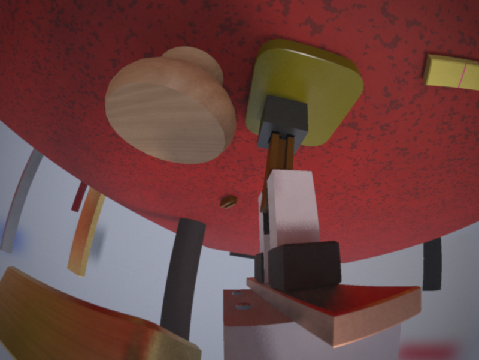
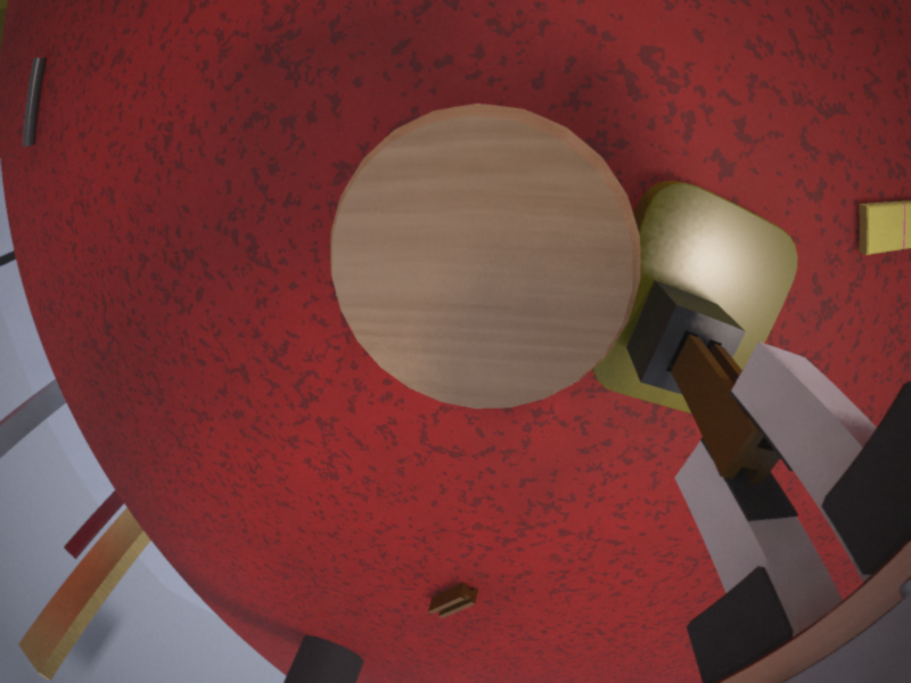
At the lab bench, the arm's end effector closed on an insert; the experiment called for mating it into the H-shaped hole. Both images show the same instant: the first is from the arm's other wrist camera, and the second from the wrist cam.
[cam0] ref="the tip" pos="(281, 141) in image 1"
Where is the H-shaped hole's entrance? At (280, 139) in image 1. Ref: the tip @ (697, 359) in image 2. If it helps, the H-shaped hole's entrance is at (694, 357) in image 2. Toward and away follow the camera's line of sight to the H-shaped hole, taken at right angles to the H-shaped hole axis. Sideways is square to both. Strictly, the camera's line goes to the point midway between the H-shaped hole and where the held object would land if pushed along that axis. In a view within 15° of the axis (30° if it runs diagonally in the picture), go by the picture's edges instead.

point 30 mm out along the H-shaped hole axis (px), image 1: (275, 193)
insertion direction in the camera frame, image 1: [0.16, -0.90, 0.39]
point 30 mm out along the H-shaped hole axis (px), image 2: (740, 430)
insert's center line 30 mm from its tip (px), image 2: (744, 435)
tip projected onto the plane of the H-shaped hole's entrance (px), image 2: (695, 356)
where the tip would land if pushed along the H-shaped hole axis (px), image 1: (281, 139)

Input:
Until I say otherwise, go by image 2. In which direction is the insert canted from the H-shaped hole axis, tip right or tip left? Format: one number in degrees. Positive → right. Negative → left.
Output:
+0.1

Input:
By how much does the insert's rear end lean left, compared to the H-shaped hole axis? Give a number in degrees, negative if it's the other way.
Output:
+0.1

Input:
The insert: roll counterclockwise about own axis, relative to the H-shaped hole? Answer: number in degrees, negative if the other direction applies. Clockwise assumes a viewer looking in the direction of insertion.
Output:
0.0

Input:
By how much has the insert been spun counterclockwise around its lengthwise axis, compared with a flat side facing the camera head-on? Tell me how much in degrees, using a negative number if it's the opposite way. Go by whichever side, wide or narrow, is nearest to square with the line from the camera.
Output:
+31.0

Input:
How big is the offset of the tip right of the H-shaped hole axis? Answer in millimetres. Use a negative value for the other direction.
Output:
+0.3

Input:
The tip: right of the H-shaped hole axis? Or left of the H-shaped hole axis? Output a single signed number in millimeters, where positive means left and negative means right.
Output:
-0.3

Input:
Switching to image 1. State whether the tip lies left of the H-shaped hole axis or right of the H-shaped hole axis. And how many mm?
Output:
right, 0.2 mm

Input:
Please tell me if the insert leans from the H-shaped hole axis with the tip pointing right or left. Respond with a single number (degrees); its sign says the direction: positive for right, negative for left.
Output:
0.0

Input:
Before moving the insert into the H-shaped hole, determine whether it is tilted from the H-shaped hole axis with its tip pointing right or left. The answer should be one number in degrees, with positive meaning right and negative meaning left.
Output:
0.0

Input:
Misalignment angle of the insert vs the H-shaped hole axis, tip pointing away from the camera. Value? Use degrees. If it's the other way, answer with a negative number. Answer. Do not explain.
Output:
-0.1
